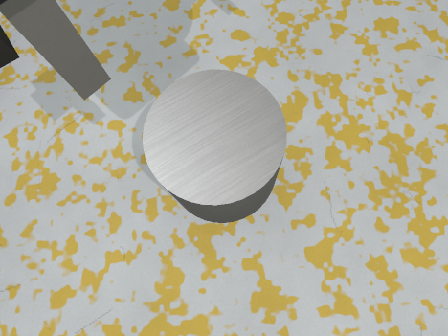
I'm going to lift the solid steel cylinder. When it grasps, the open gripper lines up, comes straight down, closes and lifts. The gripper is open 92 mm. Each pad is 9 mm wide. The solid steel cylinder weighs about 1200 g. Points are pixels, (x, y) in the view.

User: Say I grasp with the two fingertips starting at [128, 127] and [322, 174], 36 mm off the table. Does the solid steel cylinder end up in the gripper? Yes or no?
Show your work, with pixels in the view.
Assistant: Way in: clear.
The fingers overlap it by 21 mm from their tips.
Width at the pads: 57 mm
Once gripped, the pads press on it head-on.
Weight: about 1200 g
Center of mass: [219, 153], 1 mm horizontally from the middle of where it's gripped
The pads can hold that.
Answer: Yes
